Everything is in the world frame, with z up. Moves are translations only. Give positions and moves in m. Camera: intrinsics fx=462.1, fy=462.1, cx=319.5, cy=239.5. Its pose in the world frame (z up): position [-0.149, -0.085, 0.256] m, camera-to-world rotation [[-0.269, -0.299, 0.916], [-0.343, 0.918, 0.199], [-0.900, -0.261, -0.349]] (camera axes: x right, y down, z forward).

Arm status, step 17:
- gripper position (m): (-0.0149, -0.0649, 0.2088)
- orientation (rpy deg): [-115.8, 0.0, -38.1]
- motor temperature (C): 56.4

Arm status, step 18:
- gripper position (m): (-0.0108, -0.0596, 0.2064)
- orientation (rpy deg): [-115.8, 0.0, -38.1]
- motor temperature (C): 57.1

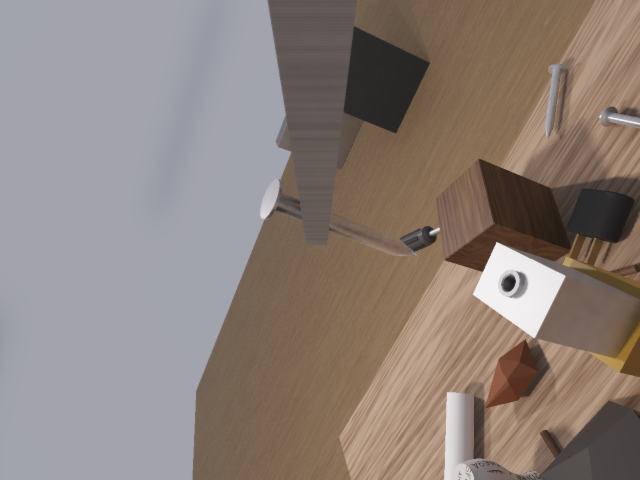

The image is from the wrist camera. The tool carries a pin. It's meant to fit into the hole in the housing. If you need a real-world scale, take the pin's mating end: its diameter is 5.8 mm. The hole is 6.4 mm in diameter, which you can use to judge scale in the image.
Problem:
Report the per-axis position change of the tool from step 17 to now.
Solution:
(0.0041, 0.0053, -0.0024)
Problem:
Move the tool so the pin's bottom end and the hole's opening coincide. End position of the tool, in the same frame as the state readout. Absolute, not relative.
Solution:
(-0.0108, -0.0596, 0.1635)
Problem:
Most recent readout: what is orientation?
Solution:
[-115.8, 0.0, -38.1]
